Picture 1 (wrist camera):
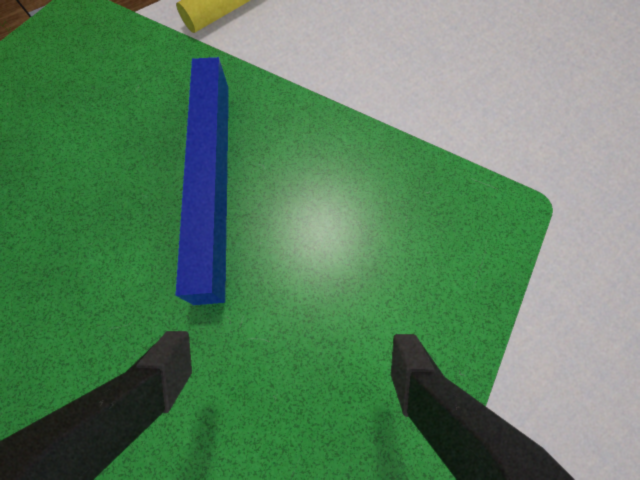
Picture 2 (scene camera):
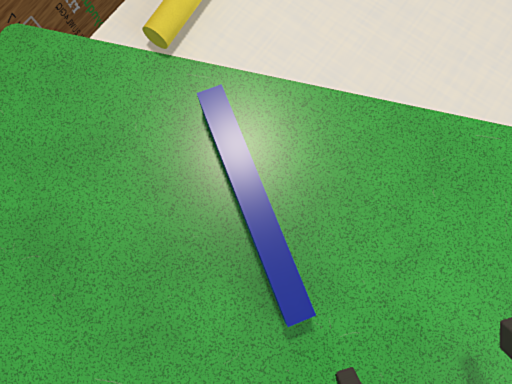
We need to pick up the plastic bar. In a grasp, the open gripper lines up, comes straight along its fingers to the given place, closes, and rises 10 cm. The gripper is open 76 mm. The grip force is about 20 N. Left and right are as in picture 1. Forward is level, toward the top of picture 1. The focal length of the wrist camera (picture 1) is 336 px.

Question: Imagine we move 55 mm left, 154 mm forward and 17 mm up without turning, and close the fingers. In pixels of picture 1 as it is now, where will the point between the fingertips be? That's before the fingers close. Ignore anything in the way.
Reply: (187, 24)

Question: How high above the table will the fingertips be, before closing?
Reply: 75 mm

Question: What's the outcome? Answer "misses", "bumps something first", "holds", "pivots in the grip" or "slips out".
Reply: misses

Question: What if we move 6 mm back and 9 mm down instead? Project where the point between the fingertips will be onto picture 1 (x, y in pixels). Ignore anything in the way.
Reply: (292, 370)

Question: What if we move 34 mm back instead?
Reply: (288, 459)

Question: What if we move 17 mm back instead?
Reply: (290, 402)
